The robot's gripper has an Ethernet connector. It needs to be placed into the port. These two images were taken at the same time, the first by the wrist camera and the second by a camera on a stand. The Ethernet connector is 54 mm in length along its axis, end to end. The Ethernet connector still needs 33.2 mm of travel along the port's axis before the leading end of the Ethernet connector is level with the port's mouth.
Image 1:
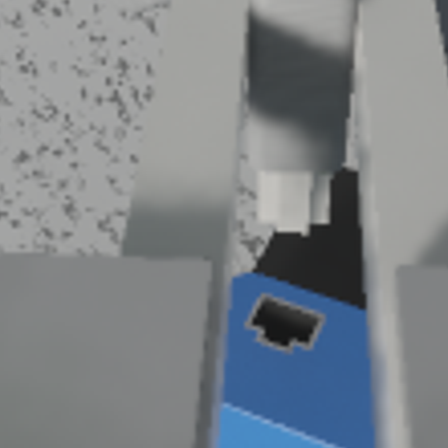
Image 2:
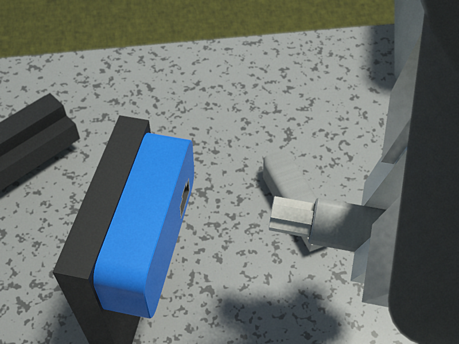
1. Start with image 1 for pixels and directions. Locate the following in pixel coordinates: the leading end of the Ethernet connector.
[293, 209]
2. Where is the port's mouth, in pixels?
[285, 320]
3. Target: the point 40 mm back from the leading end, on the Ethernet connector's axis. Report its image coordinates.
[302, 16]
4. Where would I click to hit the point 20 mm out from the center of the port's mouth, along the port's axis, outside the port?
[288, 249]
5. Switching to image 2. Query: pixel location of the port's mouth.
[184, 198]
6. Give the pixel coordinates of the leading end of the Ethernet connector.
[271, 213]
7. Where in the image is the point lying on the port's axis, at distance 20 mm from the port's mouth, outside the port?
[236, 207]
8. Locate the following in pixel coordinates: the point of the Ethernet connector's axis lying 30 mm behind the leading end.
[353, 228]
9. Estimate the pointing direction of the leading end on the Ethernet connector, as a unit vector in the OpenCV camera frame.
[-0.98, -0.17, 0.11]
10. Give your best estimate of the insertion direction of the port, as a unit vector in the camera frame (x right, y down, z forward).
[-0.98, -0.17, 0.11]
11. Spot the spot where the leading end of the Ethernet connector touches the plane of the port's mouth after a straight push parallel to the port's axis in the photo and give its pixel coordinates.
[183, 197]
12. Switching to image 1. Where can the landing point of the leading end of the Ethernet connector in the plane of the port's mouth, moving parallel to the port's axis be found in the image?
[287, 334]
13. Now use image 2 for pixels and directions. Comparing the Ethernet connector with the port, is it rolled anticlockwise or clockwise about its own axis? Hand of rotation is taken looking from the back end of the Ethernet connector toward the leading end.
anticlockwise
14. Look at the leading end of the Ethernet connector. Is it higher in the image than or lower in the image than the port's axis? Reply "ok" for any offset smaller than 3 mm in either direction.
ok
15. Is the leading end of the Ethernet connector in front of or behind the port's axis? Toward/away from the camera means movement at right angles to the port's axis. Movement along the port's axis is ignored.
in front
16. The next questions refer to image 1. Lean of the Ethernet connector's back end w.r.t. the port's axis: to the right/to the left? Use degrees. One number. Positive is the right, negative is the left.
0
